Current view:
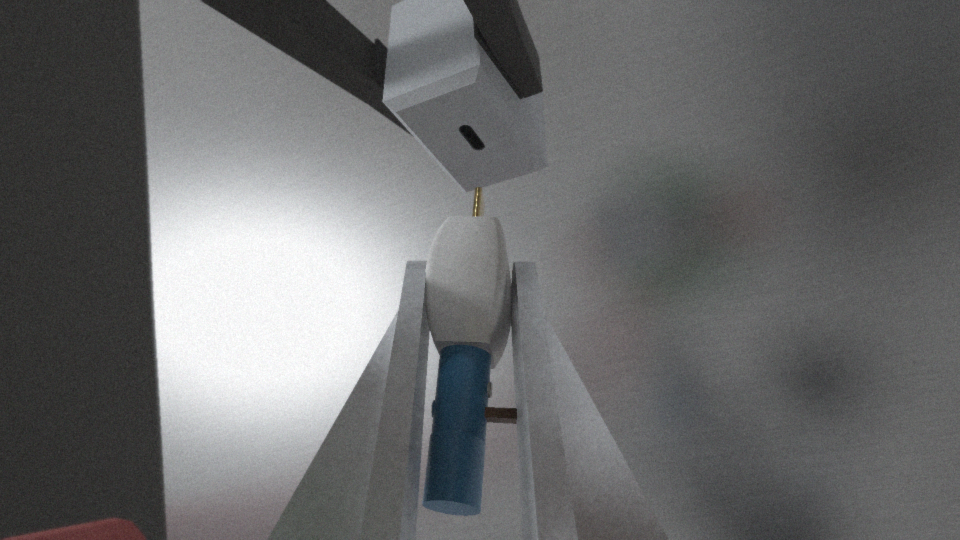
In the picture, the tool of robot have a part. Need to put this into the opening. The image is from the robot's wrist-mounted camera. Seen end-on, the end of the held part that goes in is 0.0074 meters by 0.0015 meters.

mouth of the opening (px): (472, 137)
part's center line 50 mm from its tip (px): (457, 452)
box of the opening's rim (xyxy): [459, 125, 484, 149]
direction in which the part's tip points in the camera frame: [0.08, -0.89, 0.45]
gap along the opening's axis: 16.4 mm
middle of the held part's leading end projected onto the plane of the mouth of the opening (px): (479, 133)
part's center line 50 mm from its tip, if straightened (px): (479, 450)
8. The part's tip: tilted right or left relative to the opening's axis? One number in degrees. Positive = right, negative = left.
+4
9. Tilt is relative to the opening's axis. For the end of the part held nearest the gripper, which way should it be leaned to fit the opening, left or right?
right
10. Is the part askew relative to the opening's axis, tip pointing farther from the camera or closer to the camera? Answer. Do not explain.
closer
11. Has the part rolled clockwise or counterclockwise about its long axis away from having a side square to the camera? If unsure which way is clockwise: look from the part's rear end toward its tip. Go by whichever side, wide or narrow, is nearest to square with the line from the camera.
counterclockwise
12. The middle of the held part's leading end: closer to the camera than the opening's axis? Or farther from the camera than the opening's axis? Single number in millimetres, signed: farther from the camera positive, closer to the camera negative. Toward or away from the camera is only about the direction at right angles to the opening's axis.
-1.6
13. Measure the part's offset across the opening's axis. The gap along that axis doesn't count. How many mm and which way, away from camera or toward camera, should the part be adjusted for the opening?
1.6 mm away from the camera.
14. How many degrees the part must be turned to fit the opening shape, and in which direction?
21° counterclockwise
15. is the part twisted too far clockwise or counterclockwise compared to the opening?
clockwise
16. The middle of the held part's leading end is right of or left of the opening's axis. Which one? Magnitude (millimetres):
right, 1.7 mm
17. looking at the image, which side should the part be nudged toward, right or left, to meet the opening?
left
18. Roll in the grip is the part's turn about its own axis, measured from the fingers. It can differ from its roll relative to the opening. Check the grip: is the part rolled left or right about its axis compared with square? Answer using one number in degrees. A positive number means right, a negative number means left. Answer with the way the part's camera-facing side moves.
-7
